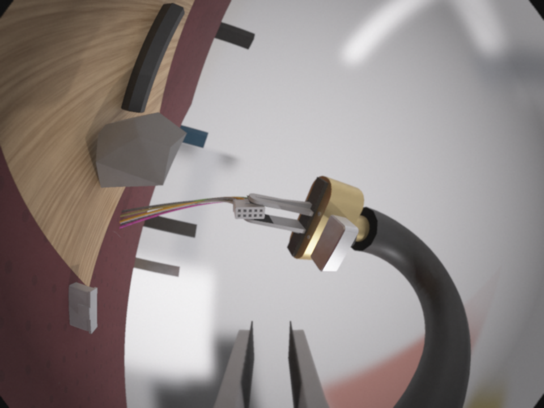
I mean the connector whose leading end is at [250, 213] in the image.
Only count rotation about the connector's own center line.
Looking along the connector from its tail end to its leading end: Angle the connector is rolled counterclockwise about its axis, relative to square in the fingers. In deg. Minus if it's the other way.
-13.4

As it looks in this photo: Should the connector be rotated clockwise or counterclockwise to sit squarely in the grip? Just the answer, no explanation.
clockwise
